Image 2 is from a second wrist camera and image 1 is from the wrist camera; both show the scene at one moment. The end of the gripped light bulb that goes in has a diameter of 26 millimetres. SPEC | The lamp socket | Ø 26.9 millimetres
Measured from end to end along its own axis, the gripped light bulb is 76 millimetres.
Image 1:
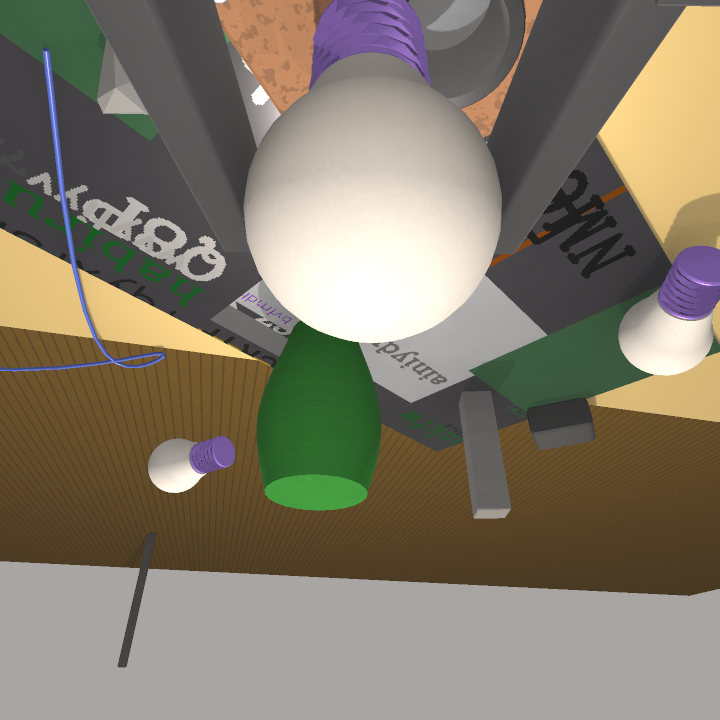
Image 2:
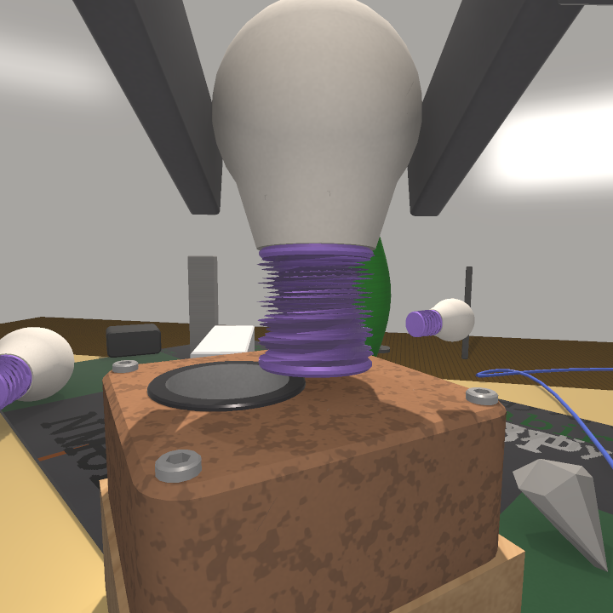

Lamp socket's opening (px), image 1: (450, 42)
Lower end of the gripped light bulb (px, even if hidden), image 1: (368, 45)
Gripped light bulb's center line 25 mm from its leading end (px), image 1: (370, 113)
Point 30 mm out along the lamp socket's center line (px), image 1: (466, 111)
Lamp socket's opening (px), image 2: (228, 379)
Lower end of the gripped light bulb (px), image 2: (315, 366)
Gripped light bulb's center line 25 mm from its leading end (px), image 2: (315, 254)
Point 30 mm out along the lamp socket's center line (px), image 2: (226, 243)
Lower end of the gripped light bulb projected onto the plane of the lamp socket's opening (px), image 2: (315, 379)
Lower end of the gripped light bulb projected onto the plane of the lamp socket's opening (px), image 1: (368, 39)

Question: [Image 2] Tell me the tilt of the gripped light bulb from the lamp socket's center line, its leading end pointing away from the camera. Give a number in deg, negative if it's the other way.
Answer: -5

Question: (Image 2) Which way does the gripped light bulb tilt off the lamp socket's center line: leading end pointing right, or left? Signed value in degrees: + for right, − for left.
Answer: 0

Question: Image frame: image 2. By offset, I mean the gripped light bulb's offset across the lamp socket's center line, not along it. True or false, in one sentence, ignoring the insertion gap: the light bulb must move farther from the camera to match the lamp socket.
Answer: True, it must move farther from the camera.

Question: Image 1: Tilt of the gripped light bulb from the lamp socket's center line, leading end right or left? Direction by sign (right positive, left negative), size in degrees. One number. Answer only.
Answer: 1

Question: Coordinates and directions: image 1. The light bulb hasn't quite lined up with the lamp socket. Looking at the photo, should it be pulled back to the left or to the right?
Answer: It should be pulled back to the right.
